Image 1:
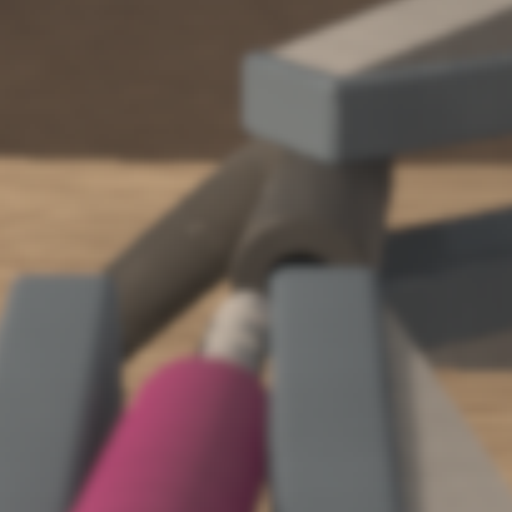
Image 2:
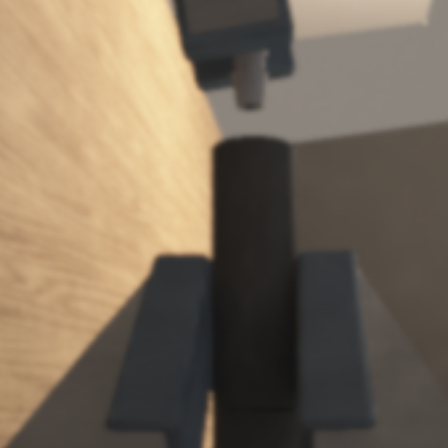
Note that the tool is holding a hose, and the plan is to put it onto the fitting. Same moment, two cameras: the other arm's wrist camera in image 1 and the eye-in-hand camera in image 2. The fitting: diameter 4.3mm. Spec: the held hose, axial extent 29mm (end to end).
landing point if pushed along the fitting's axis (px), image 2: [252, 99]
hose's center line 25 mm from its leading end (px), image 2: [256, 368]
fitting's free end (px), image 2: [250, 106]
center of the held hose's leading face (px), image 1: [301, 284]
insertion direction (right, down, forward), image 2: [-0.03, -0.91, 0.41]
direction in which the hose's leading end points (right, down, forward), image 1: [-0.11, 0.08, -0.99]
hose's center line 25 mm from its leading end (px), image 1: [332, 186]
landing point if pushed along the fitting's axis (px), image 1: [291, 312]
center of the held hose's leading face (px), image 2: [252, 146]
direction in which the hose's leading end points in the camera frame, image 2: [-0.03, -0.91, 0.41]
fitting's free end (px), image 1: [248, 318]

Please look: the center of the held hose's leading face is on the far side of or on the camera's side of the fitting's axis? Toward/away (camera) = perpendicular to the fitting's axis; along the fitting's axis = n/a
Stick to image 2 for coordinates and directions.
camera's side

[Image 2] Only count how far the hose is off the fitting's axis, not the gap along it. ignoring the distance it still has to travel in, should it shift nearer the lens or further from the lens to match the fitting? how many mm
further from the lens, 2.8 mm
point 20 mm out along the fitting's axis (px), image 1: [282, 229]
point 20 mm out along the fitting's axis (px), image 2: [252, 275]

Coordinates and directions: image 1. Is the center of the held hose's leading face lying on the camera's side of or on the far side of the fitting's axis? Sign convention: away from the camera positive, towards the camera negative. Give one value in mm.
-1.3
